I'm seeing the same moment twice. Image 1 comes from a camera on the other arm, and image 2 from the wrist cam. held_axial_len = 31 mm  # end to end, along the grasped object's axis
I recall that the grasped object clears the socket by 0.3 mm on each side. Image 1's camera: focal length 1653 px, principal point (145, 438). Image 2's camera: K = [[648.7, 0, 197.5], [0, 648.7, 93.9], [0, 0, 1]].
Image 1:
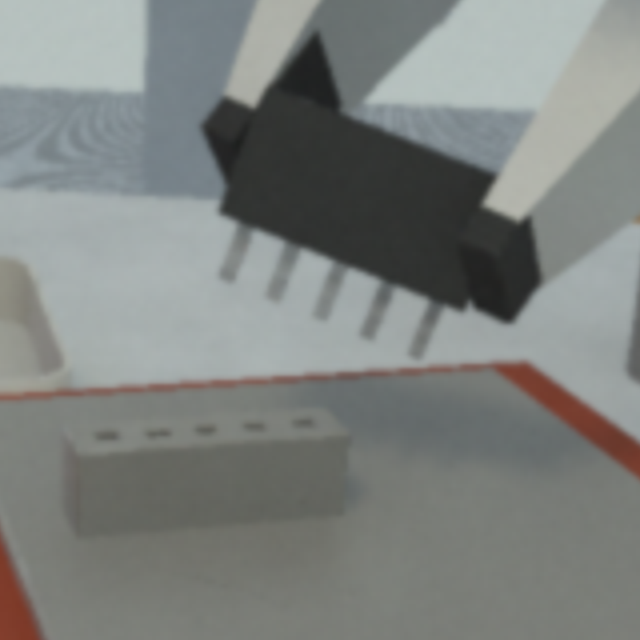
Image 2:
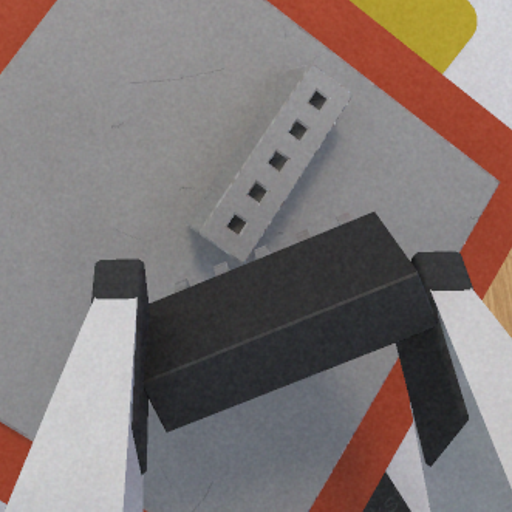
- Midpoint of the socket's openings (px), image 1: (206, 428)
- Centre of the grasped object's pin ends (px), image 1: (318, 318)
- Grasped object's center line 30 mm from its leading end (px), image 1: (392, 137)
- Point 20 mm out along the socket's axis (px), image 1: (211, 306)
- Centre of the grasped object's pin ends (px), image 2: (262, 252)
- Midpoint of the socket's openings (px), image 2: (278, 161)
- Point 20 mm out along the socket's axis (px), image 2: (316, 166)
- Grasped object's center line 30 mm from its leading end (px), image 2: (288, 353)
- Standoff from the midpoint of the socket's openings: 17 mm
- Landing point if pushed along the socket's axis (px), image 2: (237, 238)
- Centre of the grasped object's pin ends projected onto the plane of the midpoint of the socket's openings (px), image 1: (312, 417)

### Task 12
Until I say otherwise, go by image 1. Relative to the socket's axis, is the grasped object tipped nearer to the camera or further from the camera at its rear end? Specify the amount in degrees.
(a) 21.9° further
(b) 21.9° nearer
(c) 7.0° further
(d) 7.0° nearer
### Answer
c

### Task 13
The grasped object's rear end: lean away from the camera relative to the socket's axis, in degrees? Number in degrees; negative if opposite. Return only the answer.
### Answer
7.0

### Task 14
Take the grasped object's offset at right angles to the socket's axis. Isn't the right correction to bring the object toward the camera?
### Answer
Yes

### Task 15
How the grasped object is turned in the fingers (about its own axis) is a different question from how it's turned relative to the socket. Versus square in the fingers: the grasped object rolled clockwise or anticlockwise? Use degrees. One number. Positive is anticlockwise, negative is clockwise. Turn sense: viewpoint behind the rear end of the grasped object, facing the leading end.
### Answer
22.8

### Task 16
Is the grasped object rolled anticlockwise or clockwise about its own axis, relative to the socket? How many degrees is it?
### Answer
Clockwise, 29.1°

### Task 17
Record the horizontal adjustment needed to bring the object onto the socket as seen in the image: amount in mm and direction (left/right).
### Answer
17 mm left

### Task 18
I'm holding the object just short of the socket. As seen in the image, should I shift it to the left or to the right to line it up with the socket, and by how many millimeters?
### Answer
To the left, 17 mm

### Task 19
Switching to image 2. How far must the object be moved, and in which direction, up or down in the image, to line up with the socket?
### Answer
18 mm up

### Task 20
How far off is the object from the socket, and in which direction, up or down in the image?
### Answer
18 mm down
